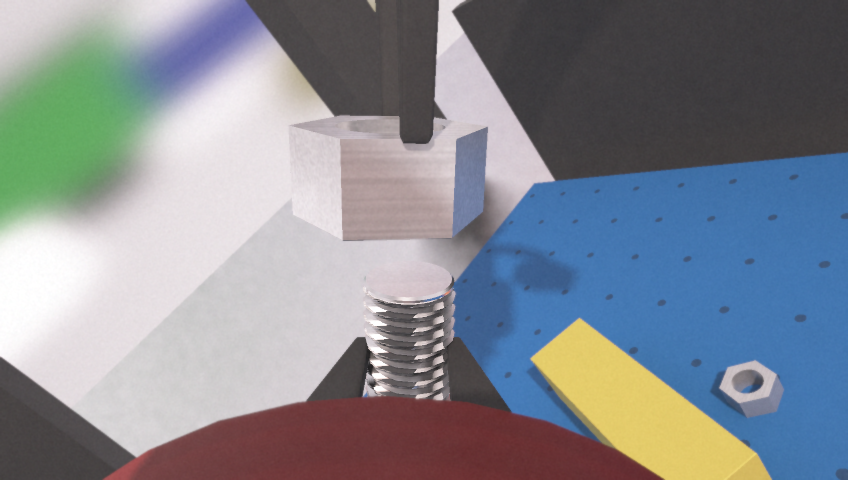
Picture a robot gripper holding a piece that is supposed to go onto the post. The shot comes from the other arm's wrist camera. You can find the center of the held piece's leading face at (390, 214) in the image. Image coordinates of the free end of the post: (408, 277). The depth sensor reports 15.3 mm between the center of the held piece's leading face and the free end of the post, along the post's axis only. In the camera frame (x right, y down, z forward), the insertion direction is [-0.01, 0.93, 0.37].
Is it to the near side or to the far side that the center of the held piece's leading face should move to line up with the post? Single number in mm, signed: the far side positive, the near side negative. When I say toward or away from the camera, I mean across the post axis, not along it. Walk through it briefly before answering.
Leading end at (390, 214), post at (408, 277)
Gap along the axis ≈ 15.3 mm
Pushed straight on, it lands at (391, 285)
Its miss has a component of 7.5 px to the near side
Scale that way ≈ 2.05 px/mm
Offset = 7.5 / 2.05 = 3.7 mm
Answer: 3.7

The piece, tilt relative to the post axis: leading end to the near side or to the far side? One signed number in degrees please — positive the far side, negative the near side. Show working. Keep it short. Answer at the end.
If it were straight, the piece would be seen about 72° from end-on
It's seen about 74° from end-on
Its tail end leans 74 - 72 = 2° to the far side, so its leading end points to the near side
Answer: -2

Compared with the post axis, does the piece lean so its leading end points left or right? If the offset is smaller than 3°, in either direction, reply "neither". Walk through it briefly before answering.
Leading end at (390, 214)
10 mm back along its center line: (390, 163)
If it were straight, that would be at (389, 163)
The difference has a component of 1.0 px right
At about 5.31 px/mm, that's 1.0 / 5.31 = 0.2 mm
Its tail end leans asin(0.2 / 10) = 1° that way, so its leading end points left
Answer: neither
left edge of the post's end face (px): (365, 278)
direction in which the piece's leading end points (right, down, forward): [-0.02, 0.95, 0.32]
